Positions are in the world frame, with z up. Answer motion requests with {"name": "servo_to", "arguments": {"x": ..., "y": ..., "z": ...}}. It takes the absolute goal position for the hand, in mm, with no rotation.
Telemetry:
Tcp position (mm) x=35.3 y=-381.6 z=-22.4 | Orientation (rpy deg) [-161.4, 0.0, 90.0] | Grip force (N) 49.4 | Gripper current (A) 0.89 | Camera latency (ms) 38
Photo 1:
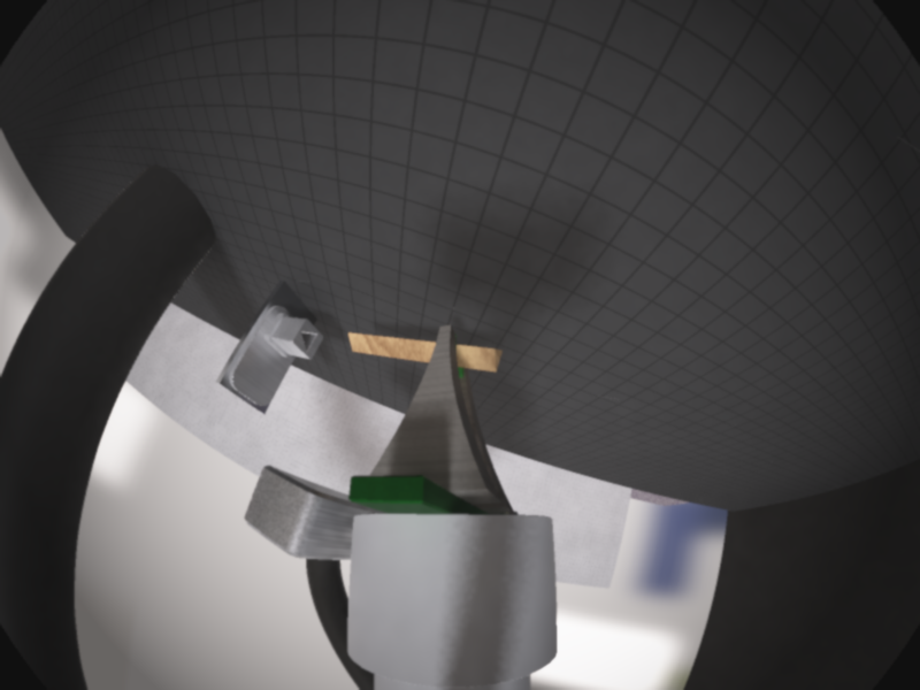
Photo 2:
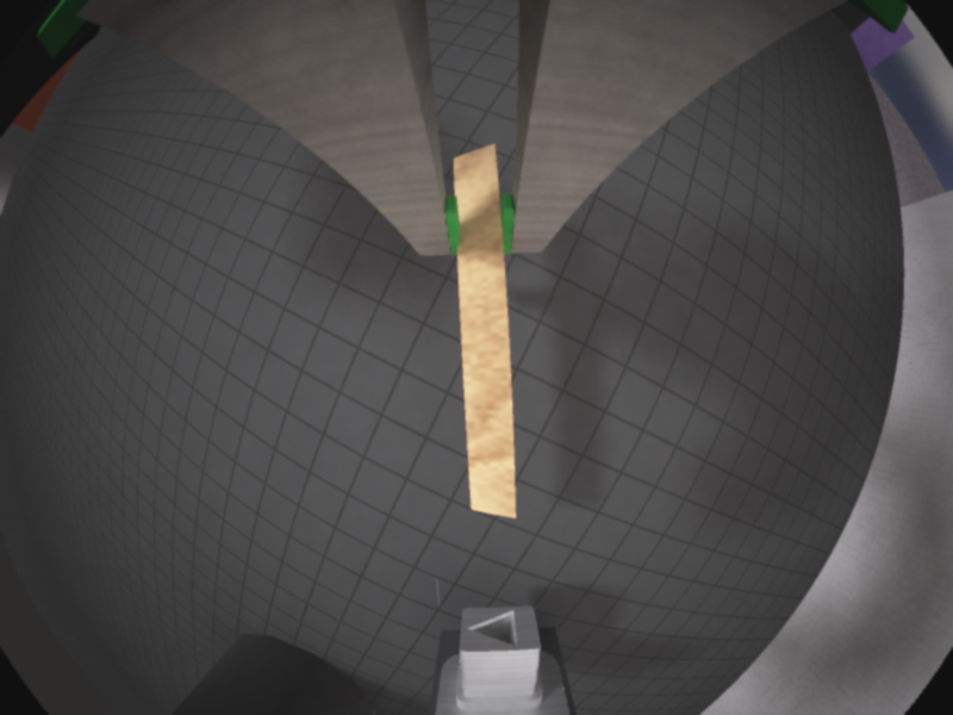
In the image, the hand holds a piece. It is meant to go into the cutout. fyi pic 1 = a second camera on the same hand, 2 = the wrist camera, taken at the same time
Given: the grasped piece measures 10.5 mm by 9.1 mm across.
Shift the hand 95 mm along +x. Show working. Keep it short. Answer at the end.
Now at x=35.3 y=-381.6 z=-22.4
Move by x=95.0 y=0.0 z=0.0
x: 35.3 + 95.0 = 130.3
y: -381.6 + 0.0 = -381.6
z: -22.4 + 0.0 = -22.4
Final answer: {"name": "servo_to", "arguments": {"x": 130.3, "y": -381.6, "z": -22.4}}
